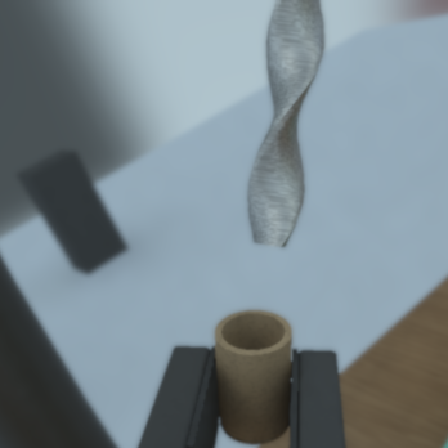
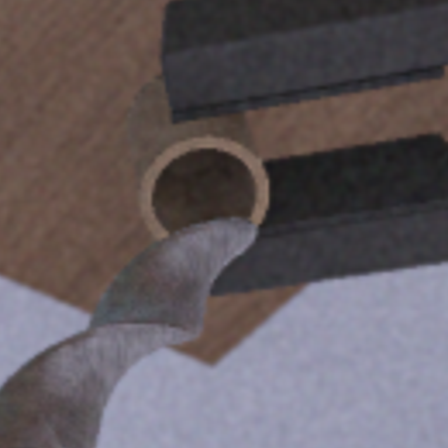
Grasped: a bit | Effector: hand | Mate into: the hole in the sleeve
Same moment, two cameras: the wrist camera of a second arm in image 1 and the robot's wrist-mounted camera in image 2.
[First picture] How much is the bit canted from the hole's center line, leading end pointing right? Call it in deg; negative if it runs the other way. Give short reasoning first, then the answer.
Leading end at [269, 245]
30 mm back along its center line: [289, 90]
If it were straight, that would be at [268, 90]
The difference has a component of 23.5 px right
At about 5.47 px/mm, that's 23.5 / 5.47 = 4.3 mm
Its back end leans asin(4.3 / 30) = 8° that way, so its leading end points left
So: -8

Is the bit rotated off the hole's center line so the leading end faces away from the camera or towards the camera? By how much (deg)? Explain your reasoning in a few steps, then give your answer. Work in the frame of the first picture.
If it were straight, the bit would be seen about 62° from end-on
It's seen about 89° from end-on
Its back end leans 89 - 62 = 27° away from the camera, so its leading end points towards the camera
So: Towards, 27°

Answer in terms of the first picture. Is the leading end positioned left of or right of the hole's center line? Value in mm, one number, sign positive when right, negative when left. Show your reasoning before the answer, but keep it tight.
Leading end at [269, 245], hole at [253, 331]
Gap along the axis ≈ 21.1 mm
Pushed straight in, it lands at [269, 331]
Its miss has a component of 16.2 px right
Scale that way ≈ 4.6 px/mm
Offset = 16.2 / 4.6 = 3.5 mm
So: 3.5
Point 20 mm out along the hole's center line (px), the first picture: [251, 249]
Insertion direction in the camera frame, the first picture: [-0.01, 0.83, 0.55]
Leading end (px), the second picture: [217, 243]
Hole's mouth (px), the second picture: [204, 196]
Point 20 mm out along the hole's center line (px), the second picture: [222, 264]
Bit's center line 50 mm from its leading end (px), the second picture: [29, 439]
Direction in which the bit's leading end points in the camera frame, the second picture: [0.49, -0.39, 0.78]
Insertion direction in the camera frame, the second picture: [0.04, -0.45, 0.89]
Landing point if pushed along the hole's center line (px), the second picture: [199, 172]
